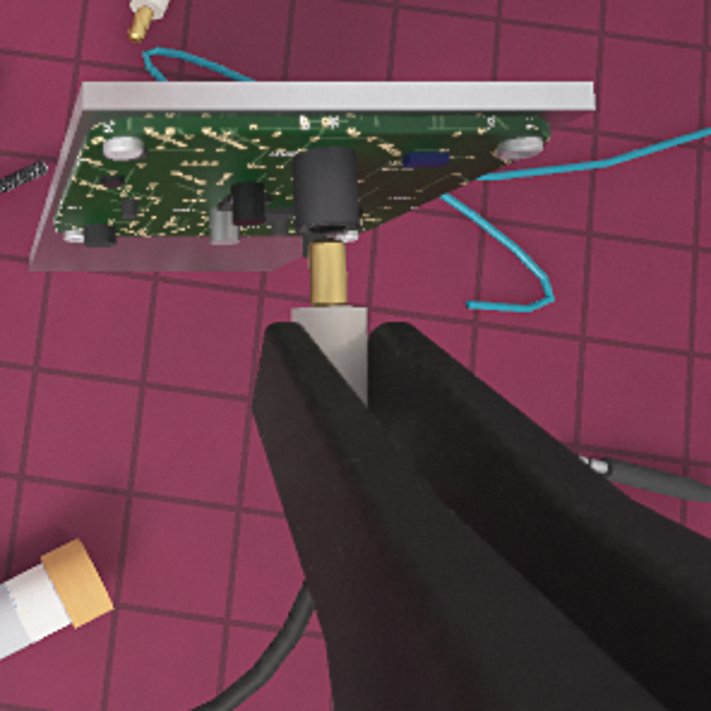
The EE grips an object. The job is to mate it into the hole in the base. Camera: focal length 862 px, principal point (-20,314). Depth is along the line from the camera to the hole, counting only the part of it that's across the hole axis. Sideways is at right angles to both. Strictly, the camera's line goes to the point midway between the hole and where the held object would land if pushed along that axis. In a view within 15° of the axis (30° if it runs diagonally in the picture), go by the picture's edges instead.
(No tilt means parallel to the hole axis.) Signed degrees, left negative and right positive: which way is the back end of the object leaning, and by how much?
-1.7°

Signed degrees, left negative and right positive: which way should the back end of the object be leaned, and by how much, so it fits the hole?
+1.7°
